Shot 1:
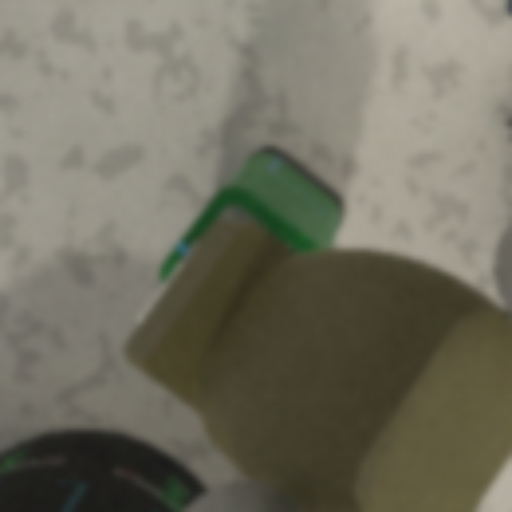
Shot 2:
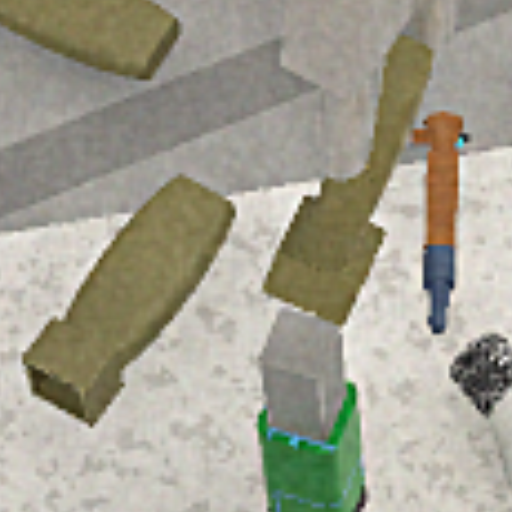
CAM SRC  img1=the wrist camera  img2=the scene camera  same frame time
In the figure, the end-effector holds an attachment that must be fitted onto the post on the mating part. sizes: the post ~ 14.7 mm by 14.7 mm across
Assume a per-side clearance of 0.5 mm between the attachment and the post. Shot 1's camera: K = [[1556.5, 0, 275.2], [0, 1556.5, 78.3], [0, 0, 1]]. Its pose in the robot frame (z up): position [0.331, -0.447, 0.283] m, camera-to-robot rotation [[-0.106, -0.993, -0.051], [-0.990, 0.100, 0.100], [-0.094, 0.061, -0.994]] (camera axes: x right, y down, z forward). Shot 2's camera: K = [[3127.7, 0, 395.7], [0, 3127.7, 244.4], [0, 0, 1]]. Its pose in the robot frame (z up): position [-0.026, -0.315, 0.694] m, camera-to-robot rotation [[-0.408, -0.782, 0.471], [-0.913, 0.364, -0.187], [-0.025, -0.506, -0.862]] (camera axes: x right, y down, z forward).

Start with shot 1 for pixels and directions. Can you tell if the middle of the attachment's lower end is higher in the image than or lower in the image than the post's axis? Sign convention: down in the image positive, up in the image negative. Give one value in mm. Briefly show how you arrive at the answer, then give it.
Leading end at [235, 332], post at [213, 314]
Gap along the axis ≈ 20.6 mm
Pushed straight on, it lands at [254, 296]
Its miss has a component of 18.3 px up in the image
Scale that way ≈ 7.72 px/mm
Offset = 18.3 / 7.72 = 2.4 mm
So: -2.4

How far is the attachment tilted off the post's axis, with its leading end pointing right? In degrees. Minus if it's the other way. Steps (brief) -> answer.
Leading end at [235, 332]
50 mm back along its center line: [381, 396]
If it were straight, that would be at [163, 467]
The difference has a component of 214.1 px right
At about 11.95 px/mm, that's 214.1 / 11.95 = 17.9 mm
Its rear end leans asin(17.9 / 50) = 21° that way, so its leading end points left
So: -21

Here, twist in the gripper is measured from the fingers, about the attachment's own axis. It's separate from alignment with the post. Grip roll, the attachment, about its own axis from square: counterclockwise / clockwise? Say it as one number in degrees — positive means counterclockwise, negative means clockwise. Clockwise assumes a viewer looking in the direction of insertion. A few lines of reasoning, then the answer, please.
Across its leading end, its midline runs from [185, 403] to [284, 262]
Square in the fingers, that would run from [175, 395] to [294, 270]
So it's rolled about 9° counterclockwise
So: 9

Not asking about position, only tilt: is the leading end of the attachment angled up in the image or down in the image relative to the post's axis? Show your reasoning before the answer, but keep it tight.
Leading end at [235, 332]
50 mm back along its center line: [381, 396]
If it were straight, that would be at [163, 467]
The difference has a component of 63.8 px up in the image
At about 11.81 px/mm, that's 63.8 / 11.81 = 5.4 mm
Its rear end leans asin(5.4 / 50) = 6° that way, so its leading end points down in the image
So: Down
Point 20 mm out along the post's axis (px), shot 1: [190, 350]
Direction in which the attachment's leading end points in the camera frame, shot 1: [-0.27, 0.05, 0.96]
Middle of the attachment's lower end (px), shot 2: [315, 281]
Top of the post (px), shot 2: [300, 343]
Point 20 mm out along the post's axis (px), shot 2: [295, 298]
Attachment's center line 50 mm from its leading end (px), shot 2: [380, 123]
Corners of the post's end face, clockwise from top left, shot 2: [280, 306], [343, 324], [319, 380], [257, 361]
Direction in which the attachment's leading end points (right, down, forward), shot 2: [-0.28, 0.66, 0.70]
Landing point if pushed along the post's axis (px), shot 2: [320, 327]

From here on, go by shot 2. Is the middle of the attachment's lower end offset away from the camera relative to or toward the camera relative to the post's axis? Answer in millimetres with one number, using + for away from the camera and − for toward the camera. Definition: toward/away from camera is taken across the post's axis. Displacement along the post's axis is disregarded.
3.4
